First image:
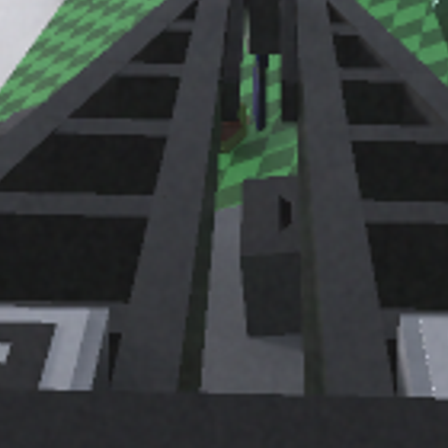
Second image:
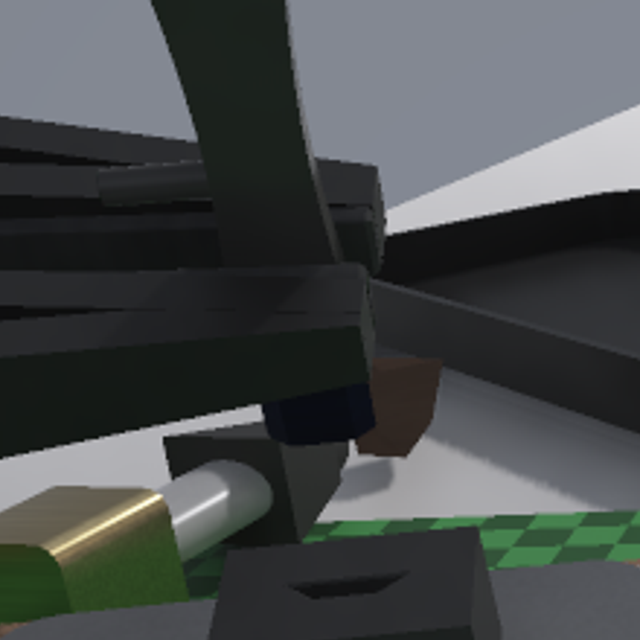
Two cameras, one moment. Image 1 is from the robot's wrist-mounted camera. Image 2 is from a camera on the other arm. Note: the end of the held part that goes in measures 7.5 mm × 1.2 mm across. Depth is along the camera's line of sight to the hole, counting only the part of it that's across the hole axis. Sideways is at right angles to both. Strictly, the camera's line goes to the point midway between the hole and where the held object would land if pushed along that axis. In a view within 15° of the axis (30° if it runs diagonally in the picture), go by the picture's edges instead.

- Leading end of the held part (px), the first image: x=259, y=121
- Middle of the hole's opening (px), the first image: x=286, y=211
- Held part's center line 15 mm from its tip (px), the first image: x=262, y=2
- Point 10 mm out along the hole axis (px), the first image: x=279, y=137
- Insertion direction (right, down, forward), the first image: [0.08, 0.96, 0.25]
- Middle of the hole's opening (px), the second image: x=345, y=586
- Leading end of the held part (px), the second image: x=323, y=438
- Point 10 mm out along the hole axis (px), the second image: x=313, y=481
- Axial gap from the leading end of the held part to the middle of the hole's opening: 11.9 mm
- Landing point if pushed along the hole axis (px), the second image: x=360, y=565
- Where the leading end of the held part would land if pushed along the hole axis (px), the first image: x=268, y=209

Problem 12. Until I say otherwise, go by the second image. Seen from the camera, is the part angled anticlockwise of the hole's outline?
Yes

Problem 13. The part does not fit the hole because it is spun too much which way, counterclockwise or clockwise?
counterclockwise

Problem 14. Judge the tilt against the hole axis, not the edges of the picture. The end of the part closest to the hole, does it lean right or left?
It leans left.

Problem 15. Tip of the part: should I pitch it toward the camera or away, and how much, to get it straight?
Toward, 7°

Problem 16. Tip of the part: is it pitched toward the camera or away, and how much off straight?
Away, 7°

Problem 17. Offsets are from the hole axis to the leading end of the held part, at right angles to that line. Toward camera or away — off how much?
2.0 mm away from the camera.
